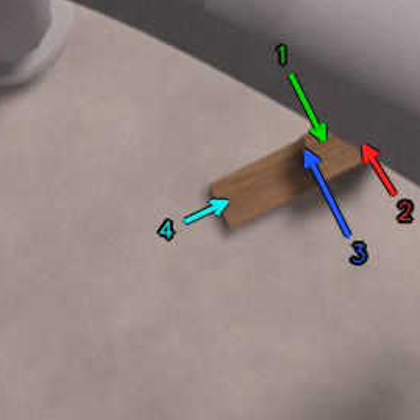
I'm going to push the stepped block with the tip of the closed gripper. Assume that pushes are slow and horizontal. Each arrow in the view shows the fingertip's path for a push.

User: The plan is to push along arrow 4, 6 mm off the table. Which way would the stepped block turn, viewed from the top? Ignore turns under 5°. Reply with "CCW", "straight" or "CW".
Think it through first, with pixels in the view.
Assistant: The push goes from [186, 220] to [225, 202].
In the view, it goes mostly right.
The center of mass is at [322, 154].
The push's line passes through the center of mass.
Pushing right, through the center of mass, slides it with almost no turn.
Answer: straight
